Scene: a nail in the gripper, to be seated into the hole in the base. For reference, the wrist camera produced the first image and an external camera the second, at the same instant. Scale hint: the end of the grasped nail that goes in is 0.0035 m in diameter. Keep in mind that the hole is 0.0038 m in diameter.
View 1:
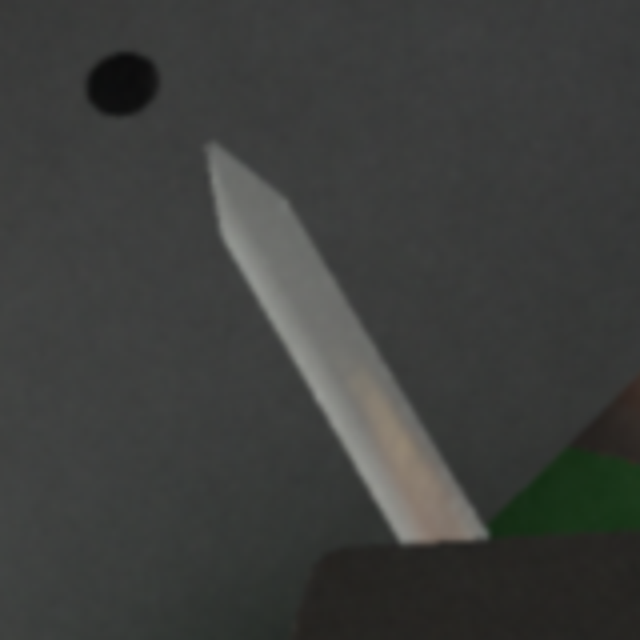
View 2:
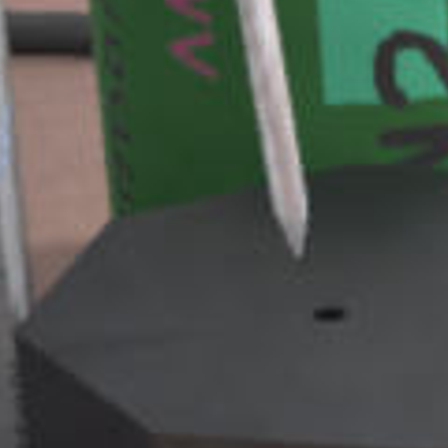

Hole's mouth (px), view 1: [122, 84]
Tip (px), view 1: [211, 146]
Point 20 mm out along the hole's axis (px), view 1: [223, 332]
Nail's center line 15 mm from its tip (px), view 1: [341, 364]
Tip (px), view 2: [298, 255]
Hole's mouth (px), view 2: [329, 314]
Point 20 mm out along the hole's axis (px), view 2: [317, 138]
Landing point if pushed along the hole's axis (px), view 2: [302, 313]
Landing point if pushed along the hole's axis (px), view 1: [178, 69]

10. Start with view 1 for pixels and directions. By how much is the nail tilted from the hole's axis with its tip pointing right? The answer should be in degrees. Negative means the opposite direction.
-6

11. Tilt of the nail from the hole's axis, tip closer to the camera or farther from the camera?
Closer

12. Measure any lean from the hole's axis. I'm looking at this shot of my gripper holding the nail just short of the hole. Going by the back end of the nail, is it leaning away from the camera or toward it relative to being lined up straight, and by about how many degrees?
Away from the camera, 11°

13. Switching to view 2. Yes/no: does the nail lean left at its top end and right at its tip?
yes
